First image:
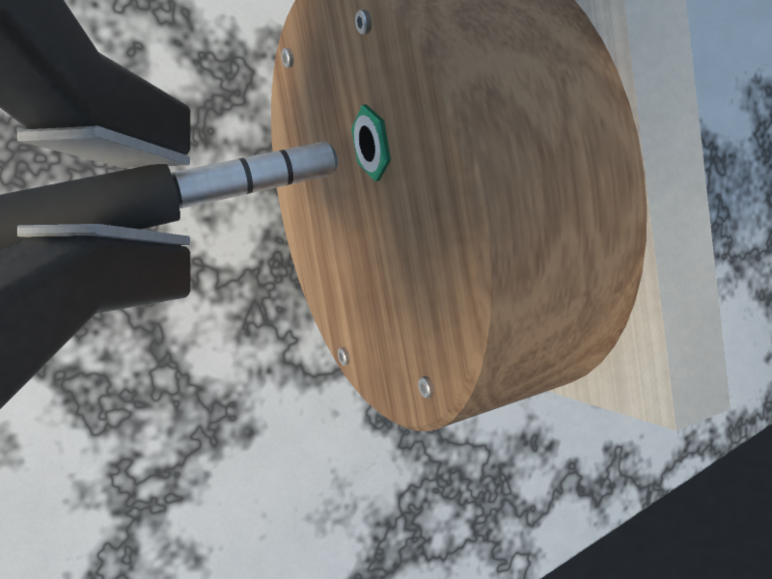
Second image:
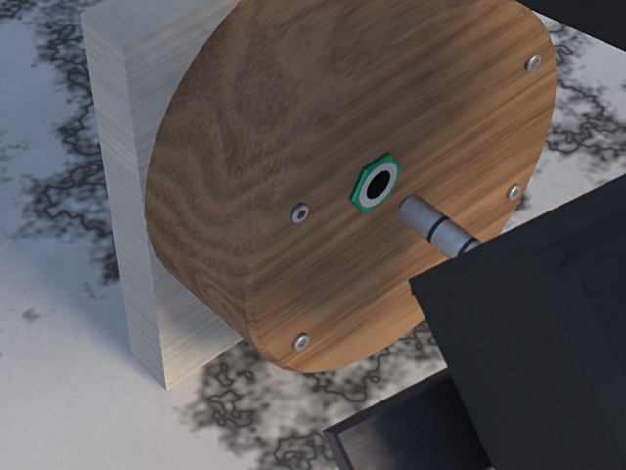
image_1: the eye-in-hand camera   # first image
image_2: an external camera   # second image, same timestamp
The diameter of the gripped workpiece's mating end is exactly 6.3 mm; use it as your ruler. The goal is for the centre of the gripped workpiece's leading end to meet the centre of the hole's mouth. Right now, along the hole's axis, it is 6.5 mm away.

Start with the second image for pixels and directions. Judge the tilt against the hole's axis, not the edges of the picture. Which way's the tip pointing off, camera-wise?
Toward the camera.
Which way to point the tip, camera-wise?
Away from the camera.
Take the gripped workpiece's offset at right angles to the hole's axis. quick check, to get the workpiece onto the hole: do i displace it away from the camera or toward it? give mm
toward the camera, 2.2 mm
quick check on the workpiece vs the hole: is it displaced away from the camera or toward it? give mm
away from the camera, 2.2 mm
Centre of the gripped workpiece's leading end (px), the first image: (332, 157)
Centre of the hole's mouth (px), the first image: (367, 143)
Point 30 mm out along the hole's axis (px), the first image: (210, 171)
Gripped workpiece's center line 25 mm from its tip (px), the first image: (200, 185)
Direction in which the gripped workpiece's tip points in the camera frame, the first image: [0.90, -0.25, 0.37]
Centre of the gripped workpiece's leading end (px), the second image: (405, 204)
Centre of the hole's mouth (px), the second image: (378, 184)
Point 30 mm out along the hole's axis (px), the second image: (487, 266)
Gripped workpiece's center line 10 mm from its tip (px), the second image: (441, 232)
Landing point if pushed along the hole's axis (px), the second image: (382, 187)
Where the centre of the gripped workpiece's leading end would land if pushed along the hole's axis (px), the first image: (364, 151)
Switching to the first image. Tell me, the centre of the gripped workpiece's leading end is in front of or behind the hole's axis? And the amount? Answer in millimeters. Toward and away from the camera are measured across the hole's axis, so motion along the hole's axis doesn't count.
1.7 mm behind
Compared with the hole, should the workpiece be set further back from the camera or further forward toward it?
Further forward
